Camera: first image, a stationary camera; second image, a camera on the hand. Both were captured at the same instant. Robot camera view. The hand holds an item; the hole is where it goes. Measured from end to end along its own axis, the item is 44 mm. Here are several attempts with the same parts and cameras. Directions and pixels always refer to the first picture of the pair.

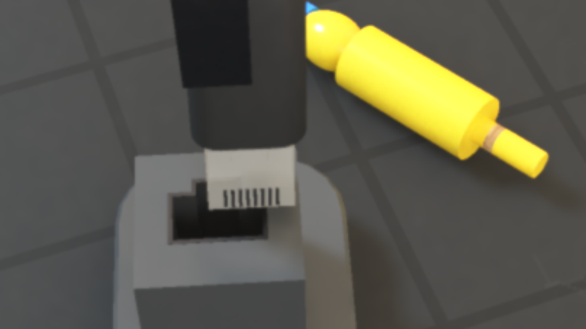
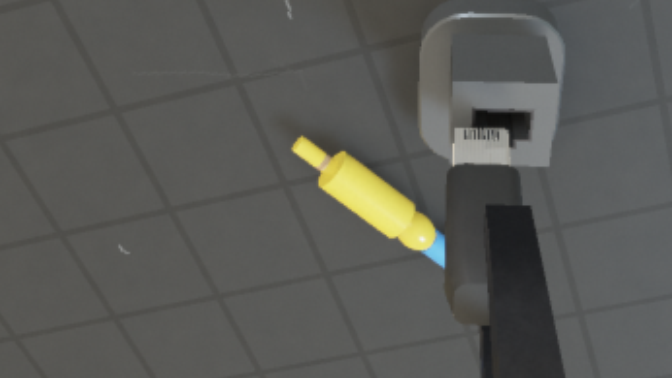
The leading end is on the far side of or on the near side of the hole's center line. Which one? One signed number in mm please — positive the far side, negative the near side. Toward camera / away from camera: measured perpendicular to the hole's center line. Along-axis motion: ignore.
2
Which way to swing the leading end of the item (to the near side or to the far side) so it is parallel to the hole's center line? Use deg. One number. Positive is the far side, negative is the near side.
6
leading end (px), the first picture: (251, 190)
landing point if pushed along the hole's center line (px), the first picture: (251, 199)

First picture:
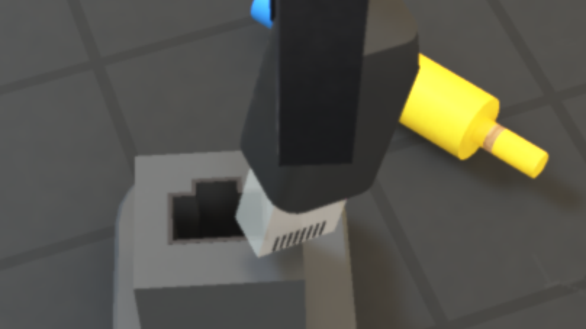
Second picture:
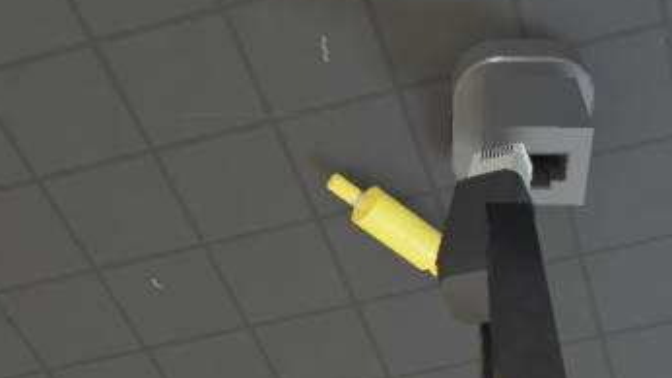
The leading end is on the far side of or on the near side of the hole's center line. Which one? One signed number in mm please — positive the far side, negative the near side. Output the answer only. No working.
-5
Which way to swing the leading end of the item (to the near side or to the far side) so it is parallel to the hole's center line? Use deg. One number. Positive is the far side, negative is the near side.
-3
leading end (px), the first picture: (284, 225)
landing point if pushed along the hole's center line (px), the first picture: (285, 240)

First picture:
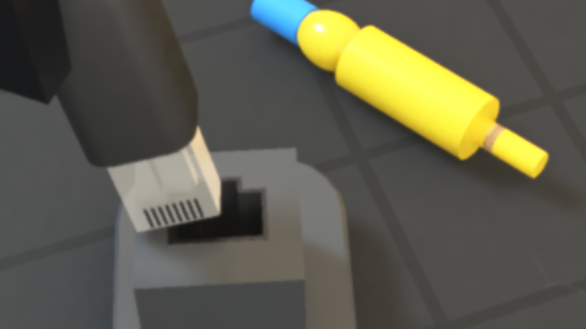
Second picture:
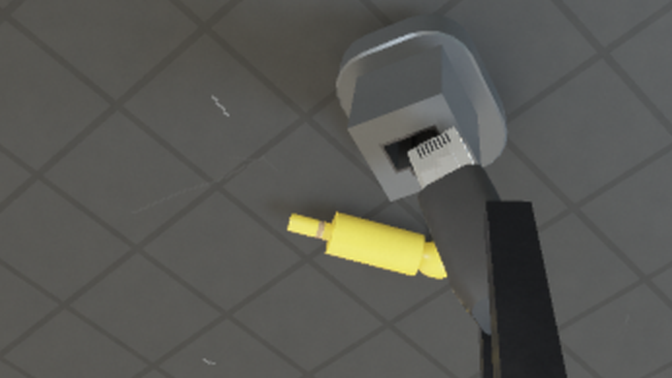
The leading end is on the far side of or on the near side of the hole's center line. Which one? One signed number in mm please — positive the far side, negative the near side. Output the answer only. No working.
1
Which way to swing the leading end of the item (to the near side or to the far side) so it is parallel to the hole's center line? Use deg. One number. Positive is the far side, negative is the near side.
12
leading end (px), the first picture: (179, 207)
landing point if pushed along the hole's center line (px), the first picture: (180, 216)

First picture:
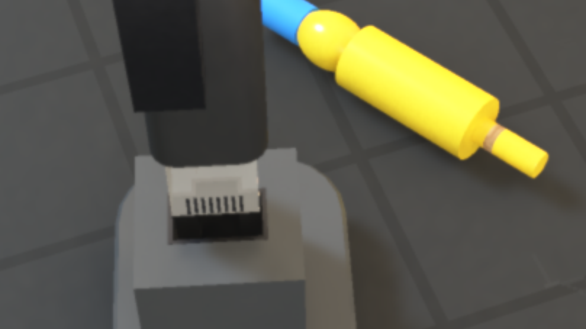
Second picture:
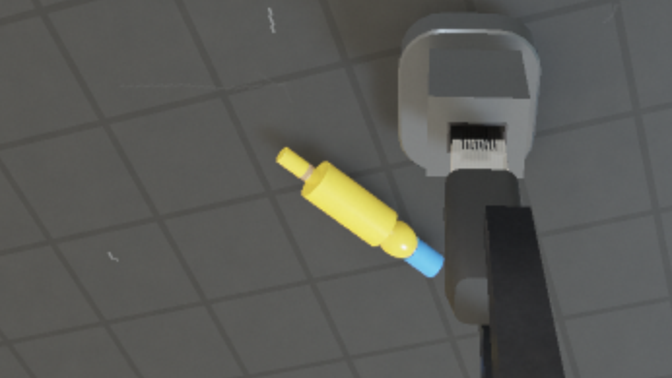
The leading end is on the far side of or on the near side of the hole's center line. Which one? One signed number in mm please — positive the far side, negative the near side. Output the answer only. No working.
0
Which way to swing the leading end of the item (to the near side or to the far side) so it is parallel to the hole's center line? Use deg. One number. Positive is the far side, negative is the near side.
0
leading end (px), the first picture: (215, 194)
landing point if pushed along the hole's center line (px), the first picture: (217, 216)

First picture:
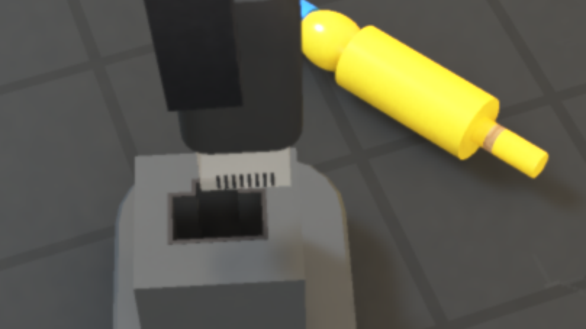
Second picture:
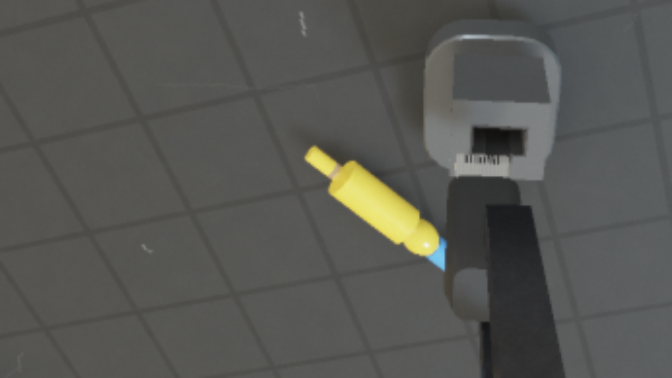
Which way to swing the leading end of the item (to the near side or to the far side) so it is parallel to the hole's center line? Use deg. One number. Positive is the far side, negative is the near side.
-7
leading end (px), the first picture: (245, 167)
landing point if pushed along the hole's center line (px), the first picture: (248, 215)

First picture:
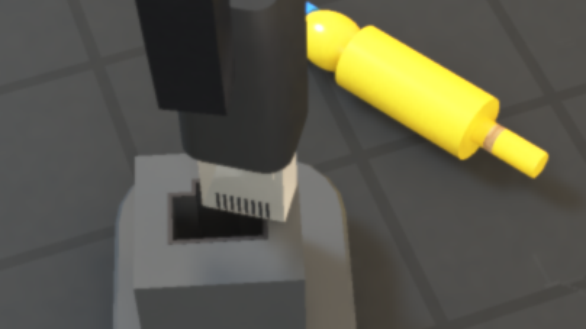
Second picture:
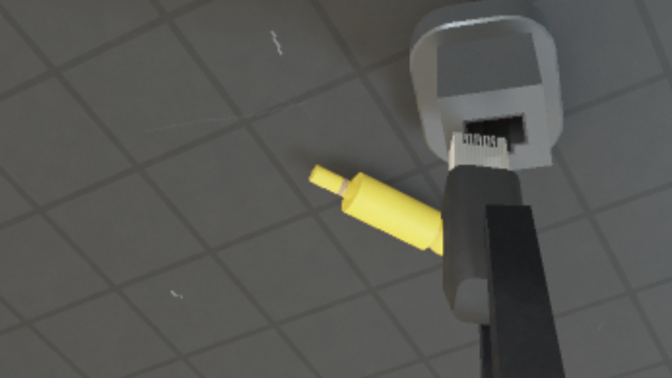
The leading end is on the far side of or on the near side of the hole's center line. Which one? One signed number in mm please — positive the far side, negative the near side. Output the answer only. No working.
3
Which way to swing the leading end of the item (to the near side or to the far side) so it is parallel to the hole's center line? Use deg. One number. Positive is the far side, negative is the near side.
0
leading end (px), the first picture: (250, 196)
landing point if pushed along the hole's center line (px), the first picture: (250, 196)
